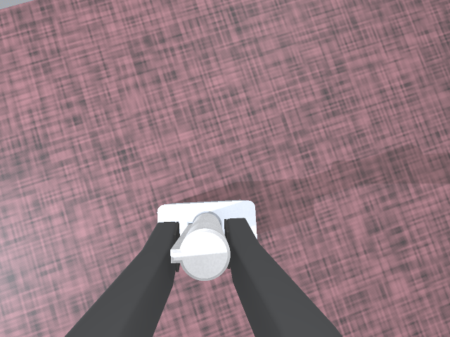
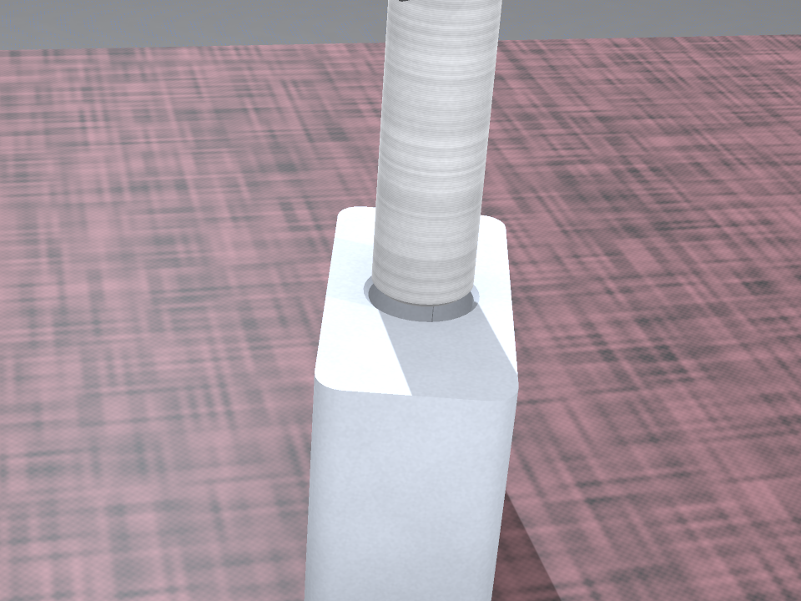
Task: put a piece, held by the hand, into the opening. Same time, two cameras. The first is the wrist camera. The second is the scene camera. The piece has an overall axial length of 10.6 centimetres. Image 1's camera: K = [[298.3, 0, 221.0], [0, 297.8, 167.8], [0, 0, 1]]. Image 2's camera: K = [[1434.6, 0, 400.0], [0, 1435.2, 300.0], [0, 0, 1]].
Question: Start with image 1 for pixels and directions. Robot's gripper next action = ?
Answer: It's lined up and straight, so slide it straight in.
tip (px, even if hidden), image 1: (206, 226)
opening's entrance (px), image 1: (207, 226)
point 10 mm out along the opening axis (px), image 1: (206, 227)
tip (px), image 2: (422, 284)
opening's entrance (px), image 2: (421, 292)
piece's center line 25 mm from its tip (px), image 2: (431, 166)
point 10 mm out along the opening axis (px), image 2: (425, 246)
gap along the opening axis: 1.6 mm
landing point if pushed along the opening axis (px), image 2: (421, 291)
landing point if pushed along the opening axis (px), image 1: (206, 226)
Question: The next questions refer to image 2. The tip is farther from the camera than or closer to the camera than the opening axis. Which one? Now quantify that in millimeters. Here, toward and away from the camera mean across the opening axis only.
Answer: 0.3 mm farther
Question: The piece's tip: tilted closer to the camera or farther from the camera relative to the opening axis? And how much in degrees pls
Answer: 0°
